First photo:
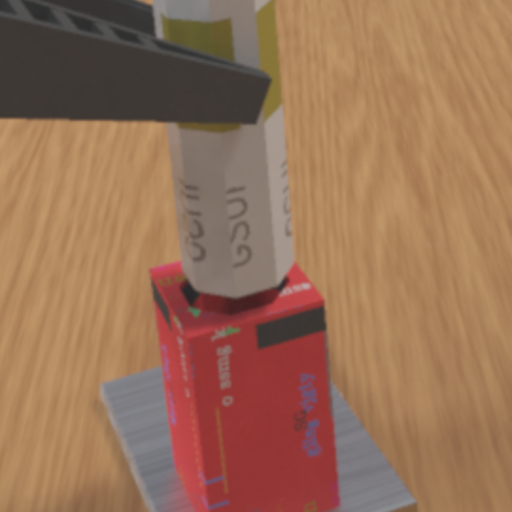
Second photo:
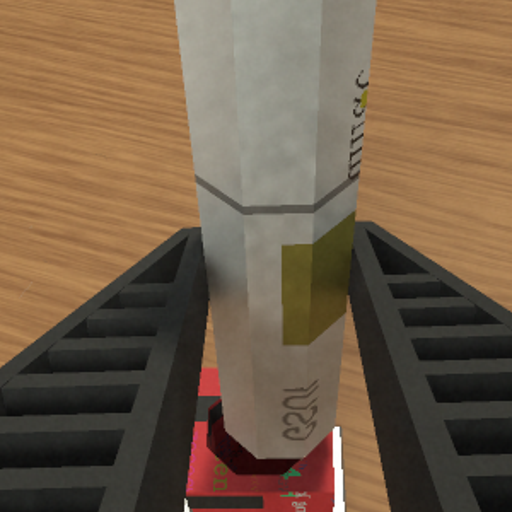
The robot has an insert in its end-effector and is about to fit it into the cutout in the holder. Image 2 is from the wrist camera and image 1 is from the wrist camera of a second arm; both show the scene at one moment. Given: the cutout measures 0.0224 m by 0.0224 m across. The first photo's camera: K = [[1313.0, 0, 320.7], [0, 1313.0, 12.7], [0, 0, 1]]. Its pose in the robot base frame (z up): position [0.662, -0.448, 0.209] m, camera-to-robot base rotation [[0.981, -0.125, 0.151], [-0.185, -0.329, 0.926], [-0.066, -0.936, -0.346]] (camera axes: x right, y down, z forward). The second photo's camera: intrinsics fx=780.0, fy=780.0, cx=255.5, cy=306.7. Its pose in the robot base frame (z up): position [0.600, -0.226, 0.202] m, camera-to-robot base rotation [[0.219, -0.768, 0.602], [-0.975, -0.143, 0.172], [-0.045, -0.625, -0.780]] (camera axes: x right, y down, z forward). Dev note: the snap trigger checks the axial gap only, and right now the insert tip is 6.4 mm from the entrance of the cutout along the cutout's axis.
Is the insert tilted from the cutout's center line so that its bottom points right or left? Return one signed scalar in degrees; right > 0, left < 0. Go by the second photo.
-1
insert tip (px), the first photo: (238, 266)
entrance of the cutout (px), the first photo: (234, 283)
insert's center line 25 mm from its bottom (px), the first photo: (228, 160)
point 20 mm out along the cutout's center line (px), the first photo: (225, 201)
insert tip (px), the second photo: (279, 409)
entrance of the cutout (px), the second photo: (260, 426)
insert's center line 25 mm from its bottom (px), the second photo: (278, 335)
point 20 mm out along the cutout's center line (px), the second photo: (256, 372)
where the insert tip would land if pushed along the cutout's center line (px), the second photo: (279, 425)
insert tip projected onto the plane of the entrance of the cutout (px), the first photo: (240, 292)
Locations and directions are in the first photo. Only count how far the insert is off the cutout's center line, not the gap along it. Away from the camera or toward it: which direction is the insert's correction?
Away from the camera.
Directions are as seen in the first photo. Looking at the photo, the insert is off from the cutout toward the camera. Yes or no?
Yes
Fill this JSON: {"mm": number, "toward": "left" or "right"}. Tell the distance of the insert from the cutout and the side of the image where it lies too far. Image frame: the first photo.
{"mm": 1, "toward": "right"}
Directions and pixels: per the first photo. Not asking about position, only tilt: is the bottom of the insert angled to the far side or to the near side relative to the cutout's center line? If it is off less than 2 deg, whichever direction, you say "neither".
neither
